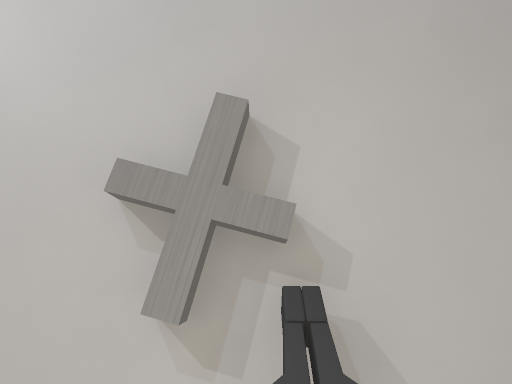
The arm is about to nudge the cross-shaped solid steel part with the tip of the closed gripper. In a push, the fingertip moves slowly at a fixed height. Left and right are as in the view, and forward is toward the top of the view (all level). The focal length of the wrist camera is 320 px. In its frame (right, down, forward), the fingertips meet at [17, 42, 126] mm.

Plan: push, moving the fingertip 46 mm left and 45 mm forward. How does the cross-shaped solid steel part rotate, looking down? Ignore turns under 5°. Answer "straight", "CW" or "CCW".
straight
